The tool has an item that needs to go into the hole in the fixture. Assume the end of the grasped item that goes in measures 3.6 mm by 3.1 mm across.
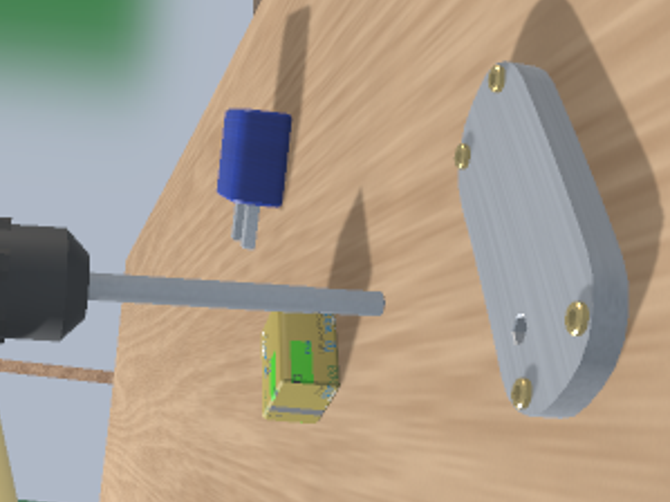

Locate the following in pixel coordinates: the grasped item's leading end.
[381, 304]
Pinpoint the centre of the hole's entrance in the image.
[519, 329]
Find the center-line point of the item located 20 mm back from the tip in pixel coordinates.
[240, 295]
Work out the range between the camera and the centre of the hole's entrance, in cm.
14.2 cm
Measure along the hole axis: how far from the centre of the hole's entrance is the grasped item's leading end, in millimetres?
22 mm
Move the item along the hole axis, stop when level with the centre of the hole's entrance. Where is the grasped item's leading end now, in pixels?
[522, 320]
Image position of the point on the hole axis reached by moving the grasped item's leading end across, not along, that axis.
[378, 314]
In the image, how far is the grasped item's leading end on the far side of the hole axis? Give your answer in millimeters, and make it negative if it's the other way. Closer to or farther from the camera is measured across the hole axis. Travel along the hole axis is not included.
-1
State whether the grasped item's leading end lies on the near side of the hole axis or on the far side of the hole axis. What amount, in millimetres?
1 mm to the near side
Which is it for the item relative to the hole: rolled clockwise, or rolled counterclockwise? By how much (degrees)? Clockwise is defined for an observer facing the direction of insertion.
Can't tell exactly from this view: somewhere between 35° clockwise and 5° counterclockwise. I'd look again from closer, or from another side.
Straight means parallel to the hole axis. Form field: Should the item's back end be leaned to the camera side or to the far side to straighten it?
The back end should be leaned 4° to the far side.
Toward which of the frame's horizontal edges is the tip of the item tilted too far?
Toward the top edge
